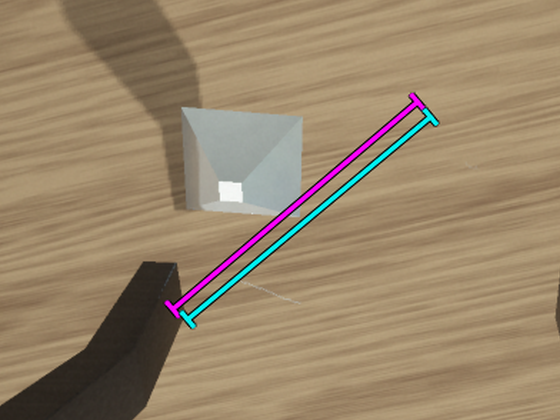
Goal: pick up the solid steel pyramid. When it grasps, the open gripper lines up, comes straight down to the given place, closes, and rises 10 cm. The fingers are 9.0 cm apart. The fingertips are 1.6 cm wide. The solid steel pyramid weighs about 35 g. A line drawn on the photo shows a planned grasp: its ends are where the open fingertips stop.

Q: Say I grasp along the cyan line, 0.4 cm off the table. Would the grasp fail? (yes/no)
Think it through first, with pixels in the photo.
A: Open fingertips: [187, 319] and [430, 117]
Way in: clear.
The fingers overlap it by 0.2 cm from their tips.
They meet a corner or a slope.
That's too steep for friction to hold.
Answer: yes
